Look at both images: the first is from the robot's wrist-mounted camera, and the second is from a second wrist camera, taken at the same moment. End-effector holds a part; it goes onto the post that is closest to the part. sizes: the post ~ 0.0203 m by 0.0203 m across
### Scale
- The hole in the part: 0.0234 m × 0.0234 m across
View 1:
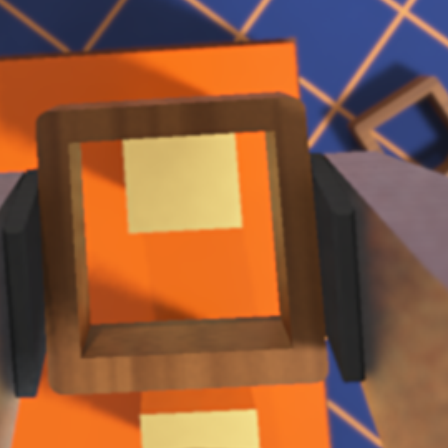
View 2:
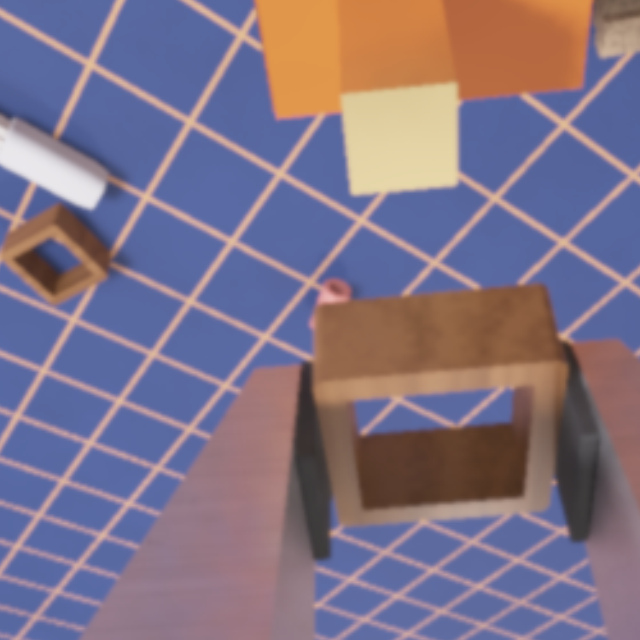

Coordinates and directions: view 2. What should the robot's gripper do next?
It's lined up and straight, so push it straight on.

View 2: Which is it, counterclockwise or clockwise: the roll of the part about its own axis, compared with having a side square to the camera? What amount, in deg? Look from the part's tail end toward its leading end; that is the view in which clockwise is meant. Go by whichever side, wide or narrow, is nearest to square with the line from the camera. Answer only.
3° clockwise
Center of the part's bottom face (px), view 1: [177, 222]
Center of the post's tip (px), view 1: [181, 172]
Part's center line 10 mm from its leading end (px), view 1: [178, 236]
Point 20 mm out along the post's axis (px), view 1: [182, 186]
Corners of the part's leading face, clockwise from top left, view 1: [49, 105], [290, 90], [312, 345], [62, 357]
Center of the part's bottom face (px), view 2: [432, 374]
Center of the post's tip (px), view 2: [401, 141]
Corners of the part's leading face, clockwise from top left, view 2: [312, 301], [549, 280], [533, 435], [337, 451]
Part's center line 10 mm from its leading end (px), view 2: [438, 426]
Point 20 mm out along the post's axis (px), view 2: [408, 207]
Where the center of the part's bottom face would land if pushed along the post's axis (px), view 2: [407, 144]
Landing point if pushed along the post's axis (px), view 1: [175, 169]
